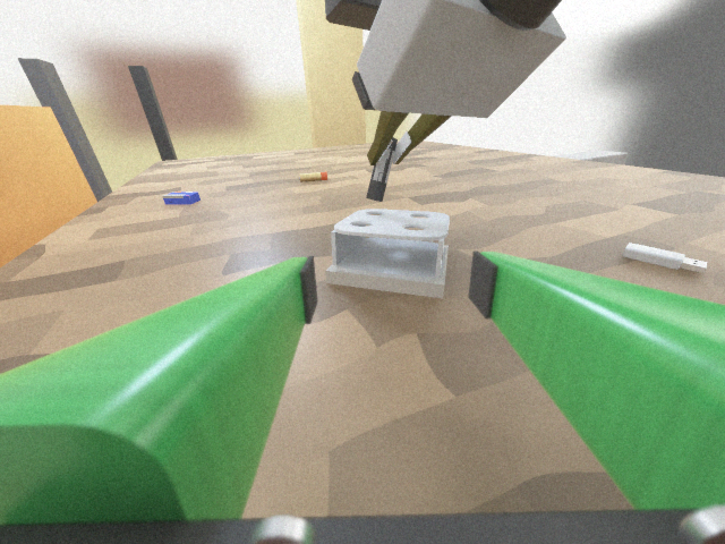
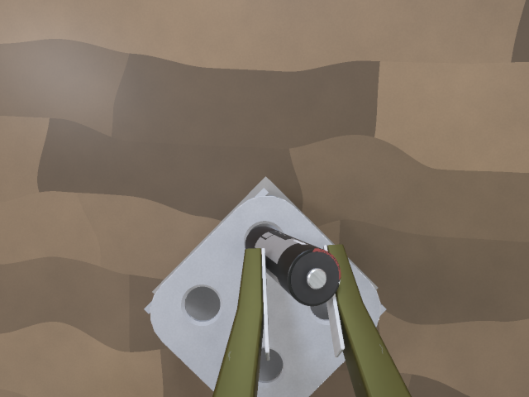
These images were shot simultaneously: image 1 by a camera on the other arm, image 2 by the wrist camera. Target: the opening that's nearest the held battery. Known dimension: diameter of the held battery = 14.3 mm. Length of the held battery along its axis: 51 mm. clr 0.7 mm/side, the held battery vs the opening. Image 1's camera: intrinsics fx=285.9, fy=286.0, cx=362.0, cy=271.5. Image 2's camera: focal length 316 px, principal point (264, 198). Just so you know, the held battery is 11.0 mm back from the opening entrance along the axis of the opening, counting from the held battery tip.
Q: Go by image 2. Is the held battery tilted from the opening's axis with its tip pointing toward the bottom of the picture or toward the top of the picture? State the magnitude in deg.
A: 0°
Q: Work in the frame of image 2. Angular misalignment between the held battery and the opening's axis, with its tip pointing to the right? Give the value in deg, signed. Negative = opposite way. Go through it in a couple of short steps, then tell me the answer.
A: Tip at (262, 243)
50 mm back along its center line: (315, 277)
If it were straight, that would be at (261, 279)
The difference has a component of 55.0 px to the right
At about 4.14 px/mm, that's 55.0 / 4.14 = 13.3 mm
Its rear end leans asin(13.3 / 50) = 15° that way, so its tip points to the left
Final answer: -15
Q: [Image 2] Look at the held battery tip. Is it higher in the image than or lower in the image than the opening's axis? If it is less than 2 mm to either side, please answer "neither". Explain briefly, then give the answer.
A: Tip at (262, 243), opening at (264, 241)
Gap along the axis ≈ 11.0 mm
Pushed straight in, it lands at (262, 239)
Its miss has a component of 2.4 px toward the top of the picture
Scale that way ≈ 2.31 px/mm
Offset = 2.4 / 2.31 = 1.0 mm
Final answer: neither
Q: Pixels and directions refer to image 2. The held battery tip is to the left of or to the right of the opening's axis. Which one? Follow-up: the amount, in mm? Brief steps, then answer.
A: Tip at (262, 243), opening at (264, 241)
Gap along the axis ≈ 11.0 mm
Pushed straight in, it lands at (262, 239)
Its miss has a component of 2.2 px to the left
Scale that way ≈ 2.32 px/mm
Offset = 2.2 / 2.32 = 0.9 mm
Final answer: Left, 0.9 mm
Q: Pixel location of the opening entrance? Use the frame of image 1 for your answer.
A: (375, 213)
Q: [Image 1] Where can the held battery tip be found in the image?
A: (374, 200)
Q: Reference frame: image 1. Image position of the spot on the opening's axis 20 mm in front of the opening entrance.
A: (375, 189)
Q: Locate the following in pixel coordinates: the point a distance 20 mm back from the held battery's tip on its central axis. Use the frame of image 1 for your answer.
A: (380, 176)
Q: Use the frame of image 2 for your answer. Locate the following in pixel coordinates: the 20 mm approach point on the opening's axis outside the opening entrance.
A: (264, 250)
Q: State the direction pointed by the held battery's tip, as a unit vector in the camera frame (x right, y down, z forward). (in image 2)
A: [-0.27, -0.03, 0.96]
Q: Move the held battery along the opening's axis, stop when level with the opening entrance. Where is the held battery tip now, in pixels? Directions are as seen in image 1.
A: (374, 213)
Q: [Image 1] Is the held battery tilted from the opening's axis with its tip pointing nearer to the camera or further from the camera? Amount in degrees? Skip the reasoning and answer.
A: Nearer, 8°
